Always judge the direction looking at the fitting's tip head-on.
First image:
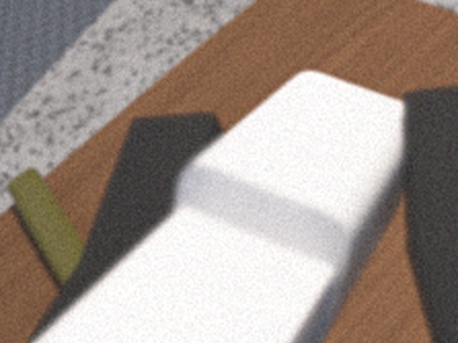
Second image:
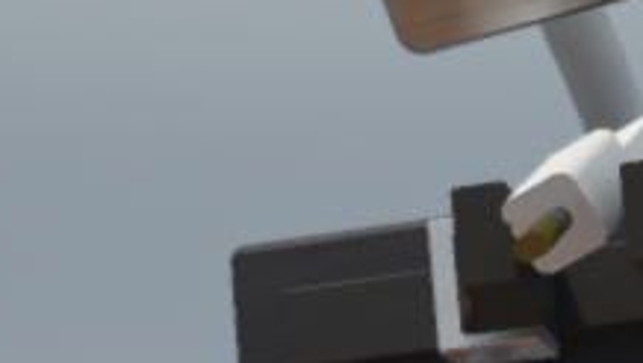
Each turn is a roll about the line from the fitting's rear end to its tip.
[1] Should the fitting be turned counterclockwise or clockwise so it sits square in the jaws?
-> clockwise
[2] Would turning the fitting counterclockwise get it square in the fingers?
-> no
